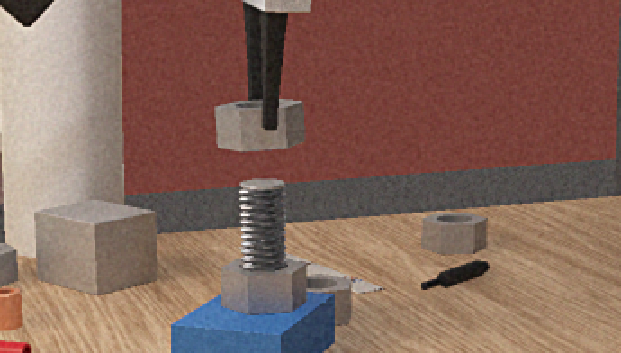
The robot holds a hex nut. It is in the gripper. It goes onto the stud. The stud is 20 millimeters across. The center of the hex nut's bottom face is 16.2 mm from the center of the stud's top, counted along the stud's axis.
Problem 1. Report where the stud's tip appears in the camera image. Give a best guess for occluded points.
(262, 182)
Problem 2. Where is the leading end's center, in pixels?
(261, 144)
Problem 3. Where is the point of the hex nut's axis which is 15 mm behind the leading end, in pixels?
(259, 109)
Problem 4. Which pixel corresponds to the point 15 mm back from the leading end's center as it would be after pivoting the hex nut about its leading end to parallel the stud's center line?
(261, 109)
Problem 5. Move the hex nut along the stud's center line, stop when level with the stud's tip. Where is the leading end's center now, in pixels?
(262, 182)
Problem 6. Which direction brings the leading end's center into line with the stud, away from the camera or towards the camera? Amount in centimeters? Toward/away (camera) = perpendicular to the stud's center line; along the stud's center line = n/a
Hard to tell from this view: somewhere between 1.00 cm towards and 0.80 cm away. A closer look or another angle would help.
